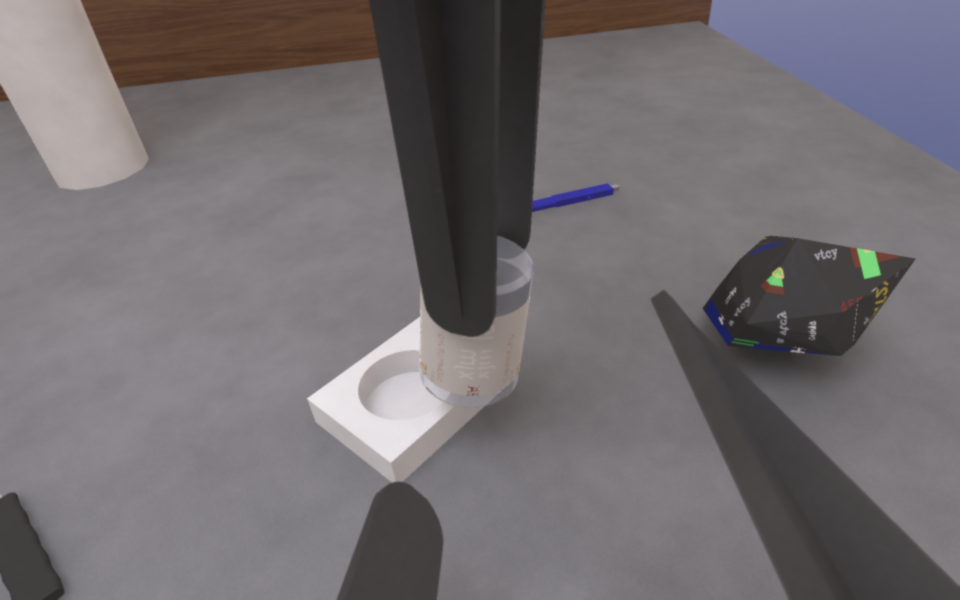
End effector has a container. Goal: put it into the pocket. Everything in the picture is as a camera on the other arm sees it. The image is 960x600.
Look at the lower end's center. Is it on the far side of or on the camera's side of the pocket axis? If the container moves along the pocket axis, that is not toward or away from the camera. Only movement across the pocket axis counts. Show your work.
Lower end at [468, 375], pocket at [405, 383]
Gap along the axis ≈ 14.0 mm
Pushed straight in, it lands at [471, 399]
Its miss has a component of 28.0 px towards the camera
Scale that way ≈ 1.76 px/mm
Offset = 28.0 / 1.76 = 15.9 mm
So: camera's side
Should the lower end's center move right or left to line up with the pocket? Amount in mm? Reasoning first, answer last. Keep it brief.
Lower end at [468, 375], pocket at [405, 383]
Gap along the axis ≈ 14.0 mm
Pushed straight in, it lands at [471, 399]
Its miss has a component of 62.1 px right
Scale that way ≈ 2.43 px/mm
Offset = 62.1 / 2.43 = 25.6 mm
So: 25.6 mm left
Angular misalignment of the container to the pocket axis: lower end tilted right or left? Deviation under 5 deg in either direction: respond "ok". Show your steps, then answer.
Lower end at [468, 375]
10 mm back along its center line: [470, 355]
If it were straight, that would be at [466, 356]
The difference has a component of 3.8 px right
At about 2.63 px/mm, that's 3.8 / 2.63 = 1.4 mm
Its rear end leans asin(1.4 / 10) = 8° that way, so its lower end points left
So: left
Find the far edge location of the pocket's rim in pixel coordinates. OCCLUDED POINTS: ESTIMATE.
[402, 351]
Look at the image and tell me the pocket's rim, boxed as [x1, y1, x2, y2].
[357, 350, 453, 420]
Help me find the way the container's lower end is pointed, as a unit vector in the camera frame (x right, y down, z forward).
[-0.07, 0.80, 0.60]
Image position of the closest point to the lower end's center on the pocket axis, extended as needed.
[400, 358]
